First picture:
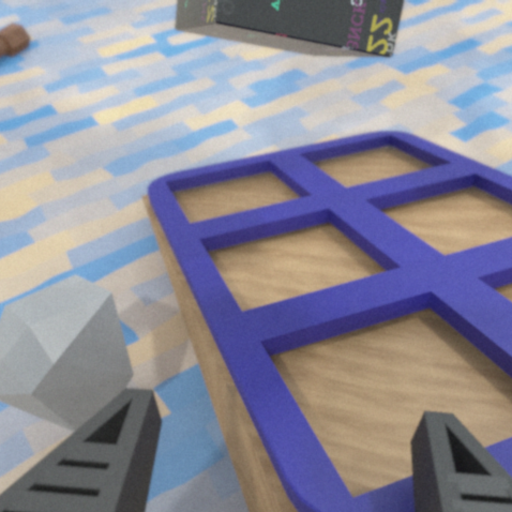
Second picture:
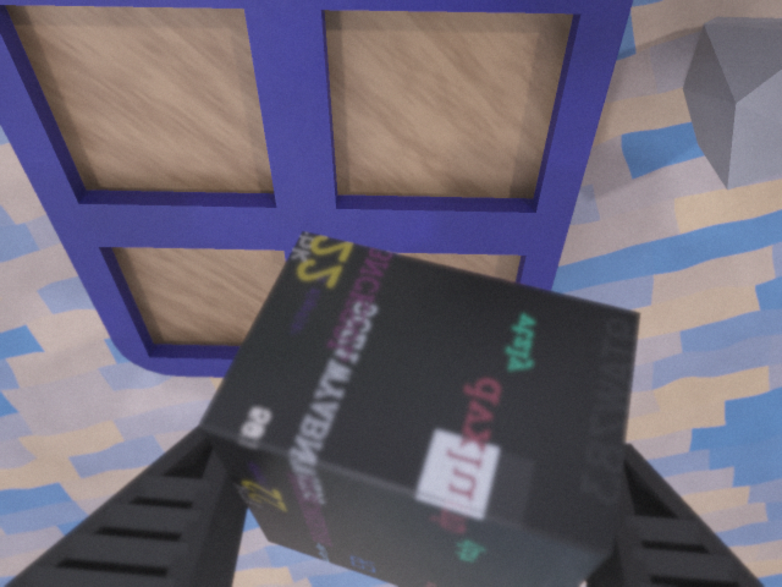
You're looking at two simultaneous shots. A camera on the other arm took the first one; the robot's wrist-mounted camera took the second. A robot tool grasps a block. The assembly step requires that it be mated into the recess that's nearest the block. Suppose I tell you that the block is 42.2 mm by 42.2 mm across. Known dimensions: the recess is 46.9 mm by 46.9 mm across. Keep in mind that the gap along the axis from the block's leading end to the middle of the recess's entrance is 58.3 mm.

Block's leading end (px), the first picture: (274, 43)
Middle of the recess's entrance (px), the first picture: (292, 251)
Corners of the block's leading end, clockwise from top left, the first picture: (176, 30), (216, 23), (389, 57), (314, 56)
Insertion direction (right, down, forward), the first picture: [0.09, 0.84, 0.53]
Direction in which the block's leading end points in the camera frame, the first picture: [-0.15, 0.92, 0.35]
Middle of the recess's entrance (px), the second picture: (442, 124)
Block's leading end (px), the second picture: (452, 355)
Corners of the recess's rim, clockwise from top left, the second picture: (320, 9), (581, 14), (536, 212), (336, 208)
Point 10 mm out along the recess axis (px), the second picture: (443, 153)
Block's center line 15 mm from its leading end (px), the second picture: (424, 447)
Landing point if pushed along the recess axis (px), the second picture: (441, 130)
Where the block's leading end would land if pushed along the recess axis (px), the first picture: (290, 249)
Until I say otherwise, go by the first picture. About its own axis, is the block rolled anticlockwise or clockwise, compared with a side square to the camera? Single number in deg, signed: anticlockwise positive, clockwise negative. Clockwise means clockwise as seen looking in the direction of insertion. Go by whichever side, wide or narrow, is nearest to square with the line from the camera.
20
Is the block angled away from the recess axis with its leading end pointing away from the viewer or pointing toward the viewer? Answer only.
Toward
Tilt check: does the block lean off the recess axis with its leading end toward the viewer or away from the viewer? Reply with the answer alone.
Toward
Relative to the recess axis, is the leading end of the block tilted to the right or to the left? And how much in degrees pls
Left, 14 degrees
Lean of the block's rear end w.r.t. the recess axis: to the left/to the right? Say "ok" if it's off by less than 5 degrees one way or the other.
Right
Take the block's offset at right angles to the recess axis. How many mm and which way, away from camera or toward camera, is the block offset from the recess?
1.5 mm away from the camera.
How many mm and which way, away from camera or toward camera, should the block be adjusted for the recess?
1.5 mm toward the camera.
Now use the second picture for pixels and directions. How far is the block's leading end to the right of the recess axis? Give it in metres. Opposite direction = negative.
-0.0003
